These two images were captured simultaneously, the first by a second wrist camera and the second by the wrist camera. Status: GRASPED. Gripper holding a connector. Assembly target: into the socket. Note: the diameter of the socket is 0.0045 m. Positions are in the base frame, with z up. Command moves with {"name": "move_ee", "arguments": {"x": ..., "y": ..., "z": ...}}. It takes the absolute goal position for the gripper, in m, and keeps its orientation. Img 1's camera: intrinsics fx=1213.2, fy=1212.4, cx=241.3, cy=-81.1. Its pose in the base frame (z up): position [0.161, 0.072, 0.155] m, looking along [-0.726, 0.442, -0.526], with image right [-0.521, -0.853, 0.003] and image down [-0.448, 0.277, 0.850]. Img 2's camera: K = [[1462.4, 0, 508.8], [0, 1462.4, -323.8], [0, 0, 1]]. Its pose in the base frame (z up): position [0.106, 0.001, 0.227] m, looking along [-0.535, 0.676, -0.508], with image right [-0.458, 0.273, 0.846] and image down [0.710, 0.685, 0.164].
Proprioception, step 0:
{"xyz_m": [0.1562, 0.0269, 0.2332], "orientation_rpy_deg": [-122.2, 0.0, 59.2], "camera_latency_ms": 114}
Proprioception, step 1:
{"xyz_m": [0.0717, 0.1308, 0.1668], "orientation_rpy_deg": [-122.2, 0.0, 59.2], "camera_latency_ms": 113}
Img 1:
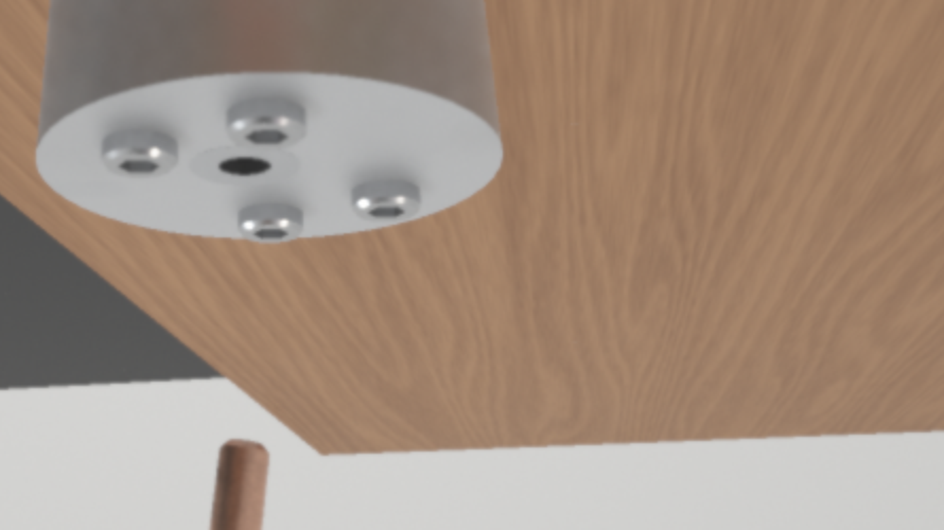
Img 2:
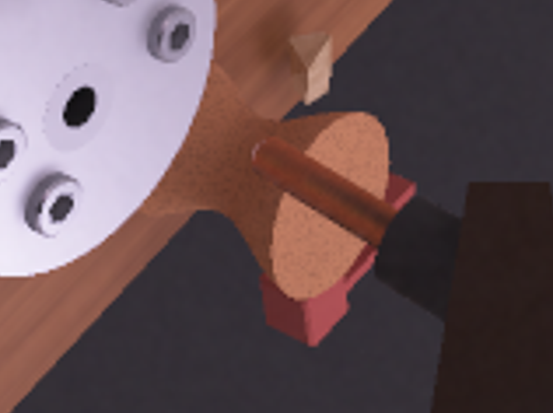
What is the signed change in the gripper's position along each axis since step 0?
[-0.0845, 0.1039, -0.0664]

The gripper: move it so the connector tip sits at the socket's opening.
{"name": "move_ee", "arguments": {"x": 0.0754, "y": 0.1285, "z": 0.1457}}

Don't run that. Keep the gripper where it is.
{"name": "move_ee", "arguments": {"x": 0.0717, "y": 0.1308, "z": 0.1668}}
